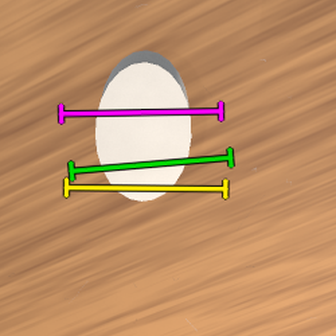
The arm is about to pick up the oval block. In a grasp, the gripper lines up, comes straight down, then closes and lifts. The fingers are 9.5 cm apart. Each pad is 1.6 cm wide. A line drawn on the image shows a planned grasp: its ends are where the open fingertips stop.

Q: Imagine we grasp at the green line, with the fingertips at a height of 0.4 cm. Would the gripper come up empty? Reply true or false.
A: false
